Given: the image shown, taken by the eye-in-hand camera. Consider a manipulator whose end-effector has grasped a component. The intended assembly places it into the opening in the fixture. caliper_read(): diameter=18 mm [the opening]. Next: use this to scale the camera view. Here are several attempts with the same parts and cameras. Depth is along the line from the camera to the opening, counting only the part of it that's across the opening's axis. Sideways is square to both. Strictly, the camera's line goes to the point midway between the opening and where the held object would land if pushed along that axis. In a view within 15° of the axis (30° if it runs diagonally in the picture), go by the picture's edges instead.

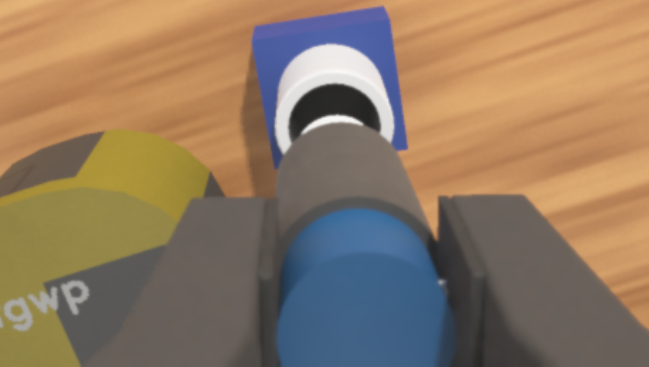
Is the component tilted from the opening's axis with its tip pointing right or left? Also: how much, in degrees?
1° left
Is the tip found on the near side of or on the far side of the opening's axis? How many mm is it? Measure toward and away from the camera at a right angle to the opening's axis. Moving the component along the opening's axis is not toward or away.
2.0 mm to the far side
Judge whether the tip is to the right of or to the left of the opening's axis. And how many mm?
0.2 mm left

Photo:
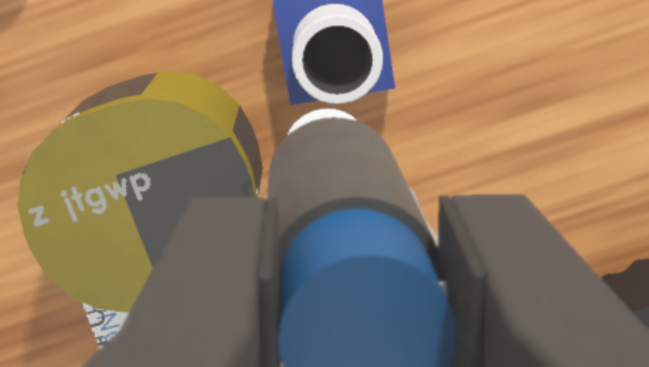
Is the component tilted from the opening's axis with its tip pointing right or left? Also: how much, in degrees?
2° left
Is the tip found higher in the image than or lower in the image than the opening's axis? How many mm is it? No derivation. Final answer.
3.8 mm lower
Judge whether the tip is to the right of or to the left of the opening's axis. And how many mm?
4.4 mm left

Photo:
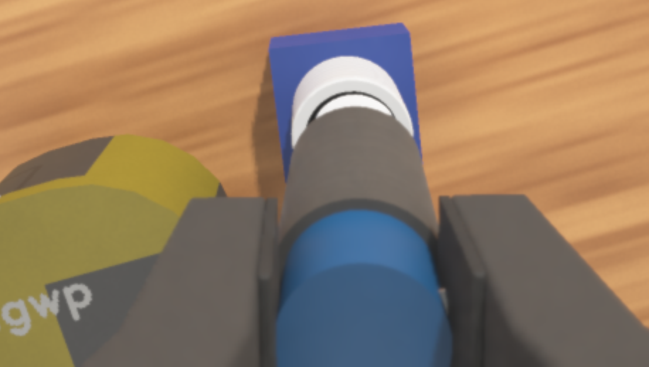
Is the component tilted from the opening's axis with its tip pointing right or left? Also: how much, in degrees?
3° right
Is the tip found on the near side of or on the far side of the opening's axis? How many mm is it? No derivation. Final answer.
2.0 mm to the near side
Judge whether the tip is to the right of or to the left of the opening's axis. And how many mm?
0.5 mm right

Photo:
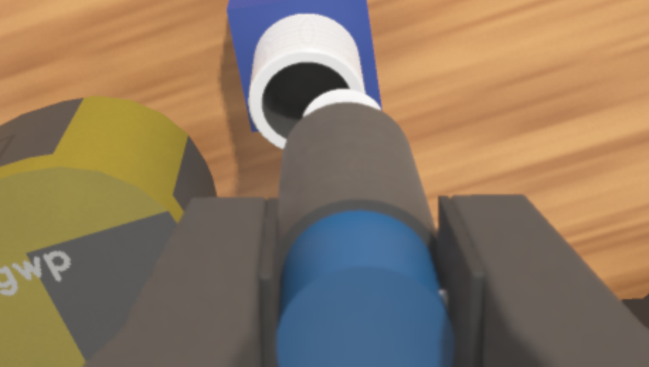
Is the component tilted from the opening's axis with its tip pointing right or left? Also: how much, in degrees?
0°
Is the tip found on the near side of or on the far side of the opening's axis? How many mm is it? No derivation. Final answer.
0.6 mm to the near side
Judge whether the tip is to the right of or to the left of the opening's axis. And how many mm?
6.5 mm right

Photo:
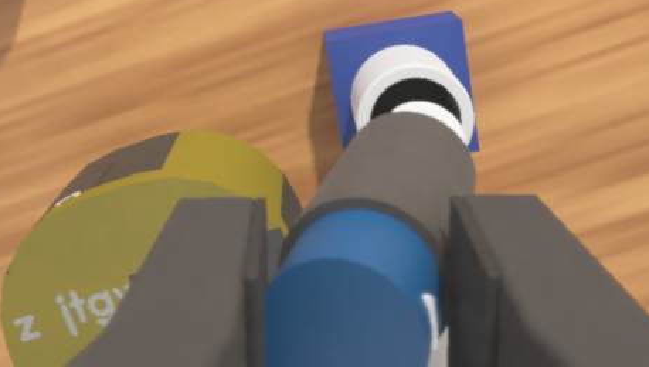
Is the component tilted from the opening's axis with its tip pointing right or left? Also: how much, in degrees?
14° right
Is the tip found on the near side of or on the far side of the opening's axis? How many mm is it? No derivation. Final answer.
0.4 mm to the near side
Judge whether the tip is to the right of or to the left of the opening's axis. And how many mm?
0.7 mm left
